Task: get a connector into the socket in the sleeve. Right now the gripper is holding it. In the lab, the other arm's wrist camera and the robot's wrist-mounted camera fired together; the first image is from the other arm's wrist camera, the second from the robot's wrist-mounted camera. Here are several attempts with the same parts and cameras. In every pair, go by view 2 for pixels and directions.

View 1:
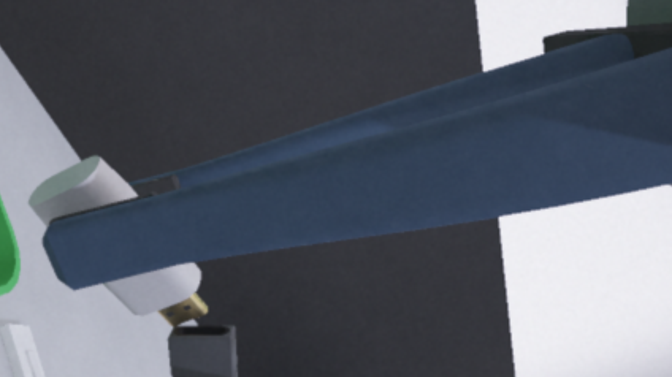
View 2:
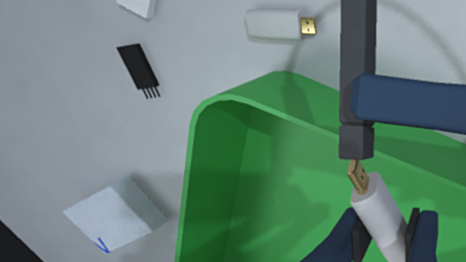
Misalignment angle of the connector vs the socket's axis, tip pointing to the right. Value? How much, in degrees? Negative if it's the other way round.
-28
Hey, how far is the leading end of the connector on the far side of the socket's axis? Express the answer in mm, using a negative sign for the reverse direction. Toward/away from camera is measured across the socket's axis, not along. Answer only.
3
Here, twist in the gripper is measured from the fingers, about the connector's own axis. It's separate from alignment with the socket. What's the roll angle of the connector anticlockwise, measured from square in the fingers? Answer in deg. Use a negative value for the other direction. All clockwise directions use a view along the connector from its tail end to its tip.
-9
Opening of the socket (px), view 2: (357, 158)

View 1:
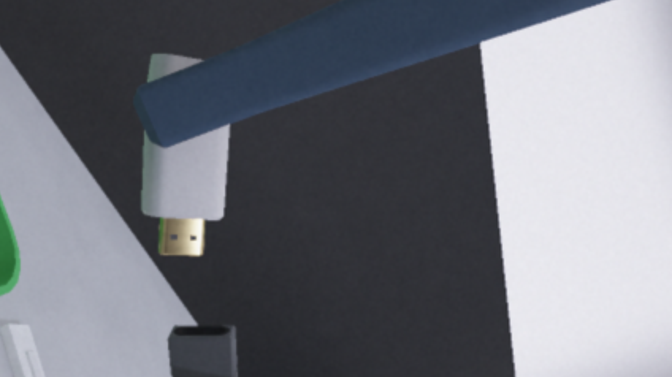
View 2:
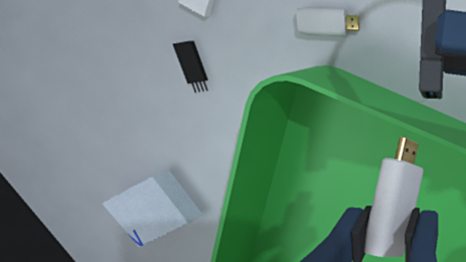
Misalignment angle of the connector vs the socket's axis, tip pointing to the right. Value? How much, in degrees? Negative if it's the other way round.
10
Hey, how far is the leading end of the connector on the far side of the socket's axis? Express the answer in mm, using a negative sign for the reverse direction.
5
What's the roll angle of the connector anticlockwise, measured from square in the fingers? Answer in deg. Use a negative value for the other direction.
27
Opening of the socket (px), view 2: (431, 94)

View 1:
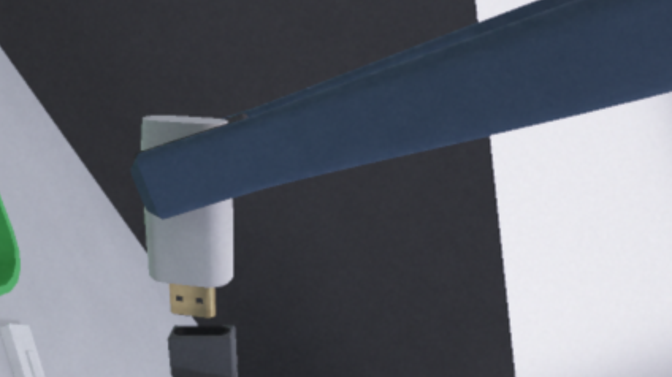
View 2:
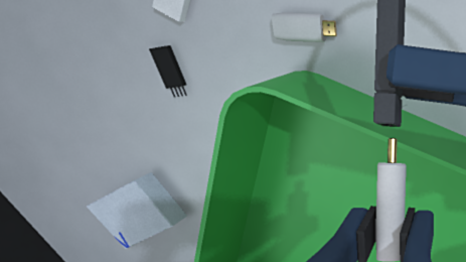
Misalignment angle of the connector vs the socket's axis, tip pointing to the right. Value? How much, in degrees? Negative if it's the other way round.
0
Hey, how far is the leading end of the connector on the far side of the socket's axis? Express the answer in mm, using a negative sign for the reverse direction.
1
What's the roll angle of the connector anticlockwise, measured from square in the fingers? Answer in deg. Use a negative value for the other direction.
-11
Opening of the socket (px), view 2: (387, 125)

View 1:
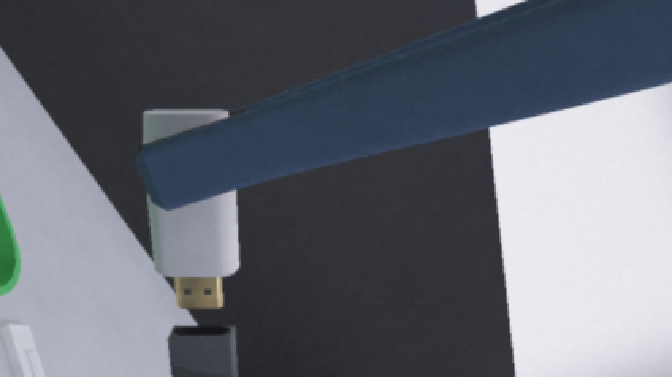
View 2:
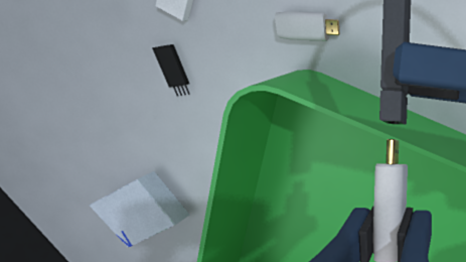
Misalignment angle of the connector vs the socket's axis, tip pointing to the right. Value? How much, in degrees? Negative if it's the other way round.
0
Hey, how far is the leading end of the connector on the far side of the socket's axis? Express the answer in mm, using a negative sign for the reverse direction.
0
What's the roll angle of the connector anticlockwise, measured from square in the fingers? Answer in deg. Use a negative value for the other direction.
0
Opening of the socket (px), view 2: (393, 122)

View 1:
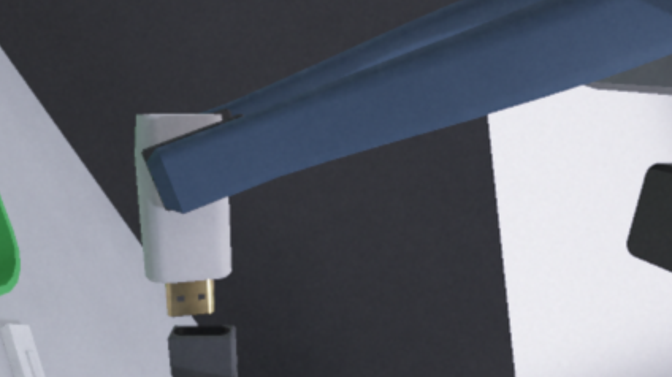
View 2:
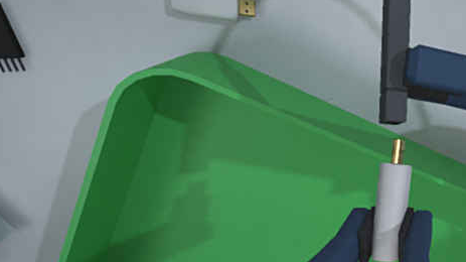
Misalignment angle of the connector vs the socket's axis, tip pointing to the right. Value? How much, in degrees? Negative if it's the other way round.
4
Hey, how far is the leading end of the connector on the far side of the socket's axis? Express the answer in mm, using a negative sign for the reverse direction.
2
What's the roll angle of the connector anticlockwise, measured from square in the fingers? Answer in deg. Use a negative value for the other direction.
0
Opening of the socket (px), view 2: (392, 123)

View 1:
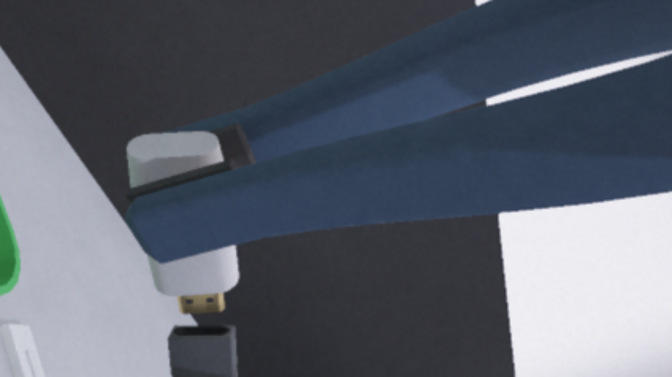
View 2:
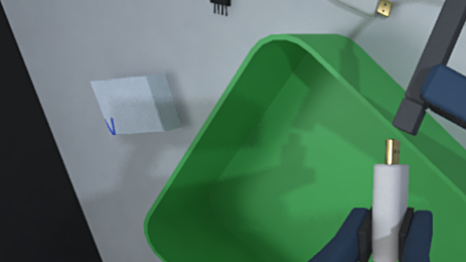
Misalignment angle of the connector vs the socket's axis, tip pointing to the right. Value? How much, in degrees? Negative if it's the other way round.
-21
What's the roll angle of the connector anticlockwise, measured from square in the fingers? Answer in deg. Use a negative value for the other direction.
6
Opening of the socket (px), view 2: (404, 131)
